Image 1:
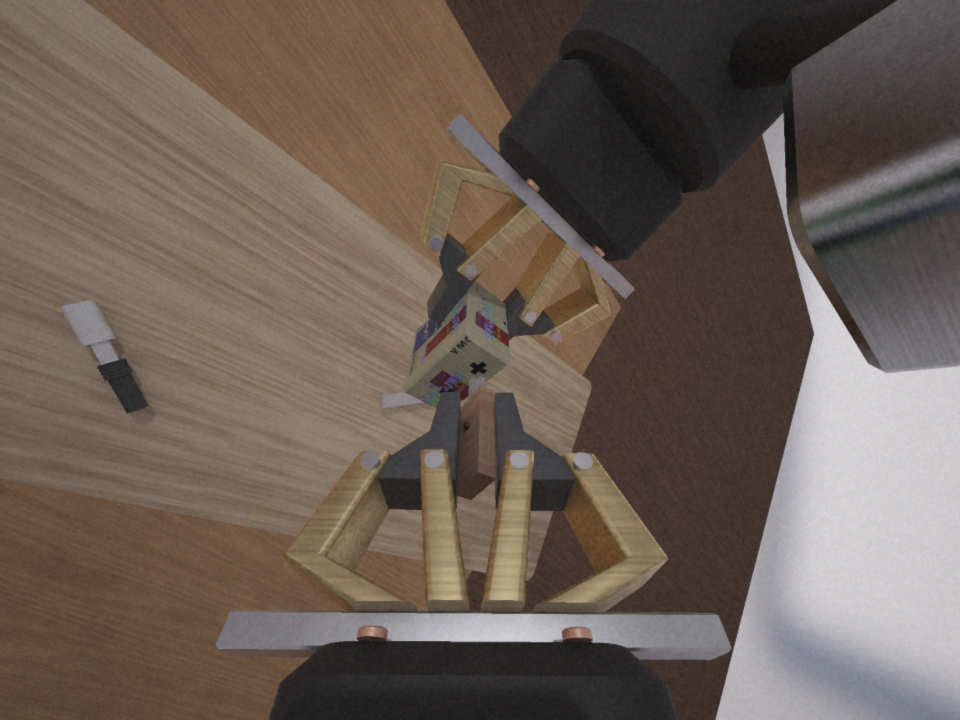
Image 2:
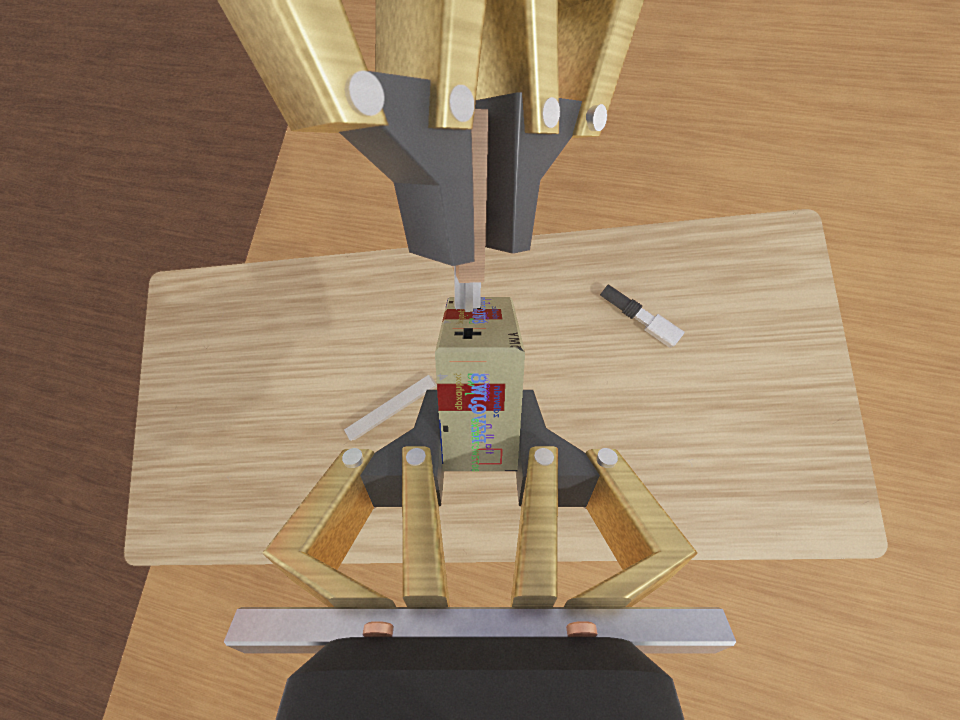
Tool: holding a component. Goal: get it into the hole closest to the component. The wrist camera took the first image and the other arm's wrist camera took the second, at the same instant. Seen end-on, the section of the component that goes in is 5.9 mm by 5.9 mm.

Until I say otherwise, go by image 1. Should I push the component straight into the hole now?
Not yet. Twist the component 10° clockwise, as seen from its back end. Then push it straight in.
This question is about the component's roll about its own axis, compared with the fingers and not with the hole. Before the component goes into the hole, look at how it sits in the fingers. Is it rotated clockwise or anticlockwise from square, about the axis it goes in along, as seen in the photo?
It's rotated clockwise from square.
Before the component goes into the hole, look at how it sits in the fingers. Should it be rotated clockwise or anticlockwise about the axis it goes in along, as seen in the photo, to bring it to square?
It should be rotated anticlockwise.
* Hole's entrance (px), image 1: [478, 368]
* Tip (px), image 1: [478, 381]
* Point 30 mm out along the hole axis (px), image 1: [477, 440]
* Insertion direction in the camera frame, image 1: [0.01, -0.67, 0.74]
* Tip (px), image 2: [467, 307]
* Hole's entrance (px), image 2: [467, 333]
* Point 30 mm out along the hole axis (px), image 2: [465, 199]
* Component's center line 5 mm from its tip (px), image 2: [467, 286]
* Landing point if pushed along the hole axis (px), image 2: [467, 333]
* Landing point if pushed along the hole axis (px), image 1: [478, 368]
